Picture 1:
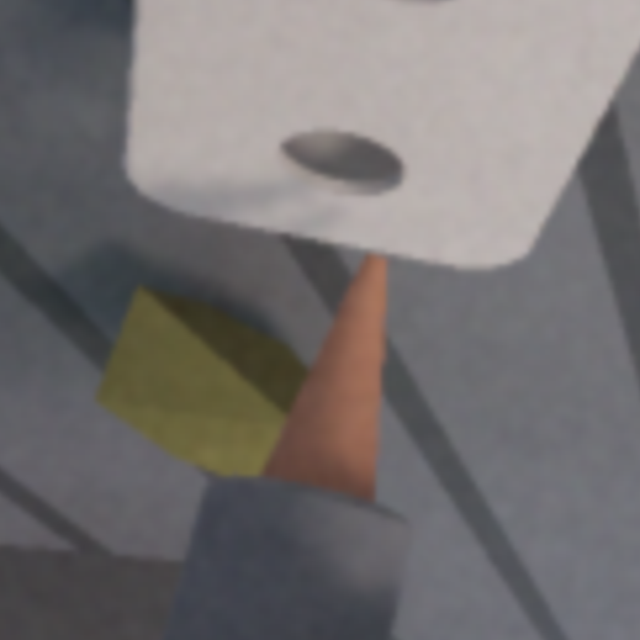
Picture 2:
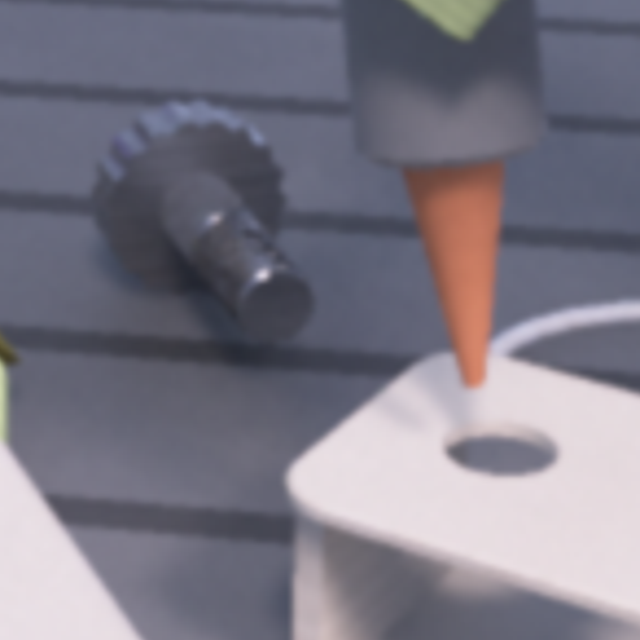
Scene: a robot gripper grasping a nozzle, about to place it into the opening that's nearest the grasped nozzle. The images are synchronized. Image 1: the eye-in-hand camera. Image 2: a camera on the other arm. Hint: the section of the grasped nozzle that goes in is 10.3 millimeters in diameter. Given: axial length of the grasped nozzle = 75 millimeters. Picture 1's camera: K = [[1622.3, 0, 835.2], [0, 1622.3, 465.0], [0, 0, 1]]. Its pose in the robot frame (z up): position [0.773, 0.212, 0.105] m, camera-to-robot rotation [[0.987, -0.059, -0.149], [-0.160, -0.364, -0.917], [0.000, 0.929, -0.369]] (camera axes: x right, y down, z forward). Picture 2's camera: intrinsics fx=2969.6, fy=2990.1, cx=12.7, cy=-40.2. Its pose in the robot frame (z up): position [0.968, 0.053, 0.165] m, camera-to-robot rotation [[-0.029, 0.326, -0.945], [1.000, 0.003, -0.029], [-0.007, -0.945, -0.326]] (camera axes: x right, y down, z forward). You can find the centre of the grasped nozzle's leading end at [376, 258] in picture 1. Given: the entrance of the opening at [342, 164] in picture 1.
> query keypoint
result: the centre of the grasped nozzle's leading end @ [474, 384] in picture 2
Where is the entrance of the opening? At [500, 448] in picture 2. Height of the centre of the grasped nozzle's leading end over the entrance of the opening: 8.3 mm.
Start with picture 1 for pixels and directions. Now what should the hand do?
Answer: Tilt the nozzle's rear end 6.8 degrees to the right and 11.0 degrees nearer to the camera, pivoting on its tip. Shift the nozzle 4.0 mm to the left and 1.6 mm nearer to the camera. Then push it straight in.
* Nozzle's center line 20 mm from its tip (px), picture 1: [323, 467]
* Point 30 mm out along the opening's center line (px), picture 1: [302, 468]
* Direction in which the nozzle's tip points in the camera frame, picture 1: [0.17, -0.96, 0.23]
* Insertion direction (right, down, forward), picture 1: [0.00, -0.93, 0.37]
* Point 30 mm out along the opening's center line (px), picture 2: [515, 163]
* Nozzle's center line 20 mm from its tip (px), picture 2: [454, 180]
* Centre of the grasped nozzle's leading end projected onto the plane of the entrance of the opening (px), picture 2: [470, 462]
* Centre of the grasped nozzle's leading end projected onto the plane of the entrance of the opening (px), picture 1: [385, 180]

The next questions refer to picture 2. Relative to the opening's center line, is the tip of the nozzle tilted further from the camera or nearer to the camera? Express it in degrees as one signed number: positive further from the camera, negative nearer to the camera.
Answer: -10.2

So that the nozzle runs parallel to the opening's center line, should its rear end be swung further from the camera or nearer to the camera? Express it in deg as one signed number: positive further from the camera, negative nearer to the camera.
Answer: -10.2

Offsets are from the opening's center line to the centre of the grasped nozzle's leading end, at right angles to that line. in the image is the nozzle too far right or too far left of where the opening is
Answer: too far left
